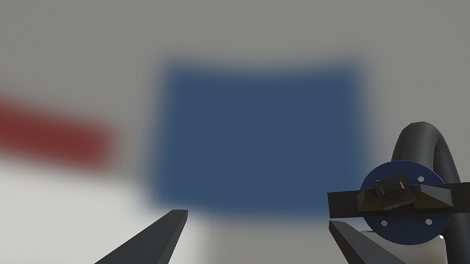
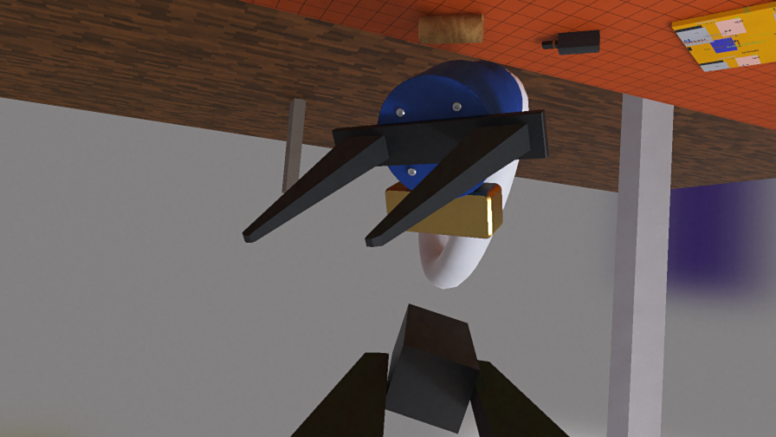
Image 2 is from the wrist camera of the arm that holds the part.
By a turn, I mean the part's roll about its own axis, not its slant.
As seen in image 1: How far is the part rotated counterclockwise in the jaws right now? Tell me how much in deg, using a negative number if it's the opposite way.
13.9
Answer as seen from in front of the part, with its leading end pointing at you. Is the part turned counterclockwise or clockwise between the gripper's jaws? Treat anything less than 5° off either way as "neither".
Counterclockwise
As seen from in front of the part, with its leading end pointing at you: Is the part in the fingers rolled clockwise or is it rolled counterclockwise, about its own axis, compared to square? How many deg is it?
Counterclockwise, 13.9°
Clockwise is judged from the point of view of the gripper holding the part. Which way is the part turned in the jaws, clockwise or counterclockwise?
Clockwise
